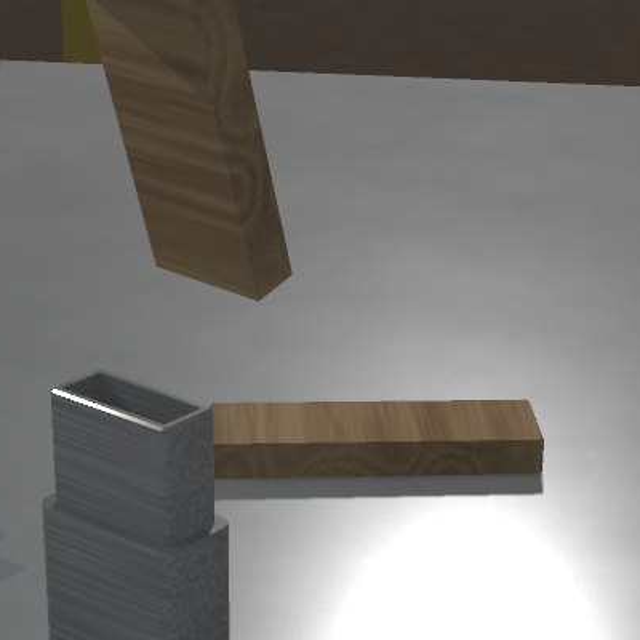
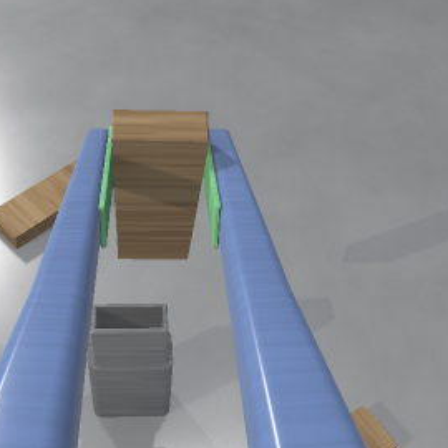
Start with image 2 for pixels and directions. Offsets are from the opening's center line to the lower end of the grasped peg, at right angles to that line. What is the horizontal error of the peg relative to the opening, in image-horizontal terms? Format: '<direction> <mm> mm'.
right 6.9 mm
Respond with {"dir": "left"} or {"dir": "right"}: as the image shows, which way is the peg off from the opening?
{"dir": "right"}
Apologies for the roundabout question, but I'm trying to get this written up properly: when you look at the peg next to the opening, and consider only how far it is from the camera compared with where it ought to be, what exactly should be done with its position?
Move it closer to the camera
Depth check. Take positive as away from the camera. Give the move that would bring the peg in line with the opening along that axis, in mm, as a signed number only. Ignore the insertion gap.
-12.2
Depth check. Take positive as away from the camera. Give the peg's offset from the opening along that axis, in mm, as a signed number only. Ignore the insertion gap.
+12.2
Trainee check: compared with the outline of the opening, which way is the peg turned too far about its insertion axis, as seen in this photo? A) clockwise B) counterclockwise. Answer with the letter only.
A
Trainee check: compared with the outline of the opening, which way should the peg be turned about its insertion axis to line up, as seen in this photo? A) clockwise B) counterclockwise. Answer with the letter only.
B
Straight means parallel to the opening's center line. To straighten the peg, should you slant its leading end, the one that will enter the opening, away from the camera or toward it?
toward
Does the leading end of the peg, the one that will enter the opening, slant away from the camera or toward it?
away
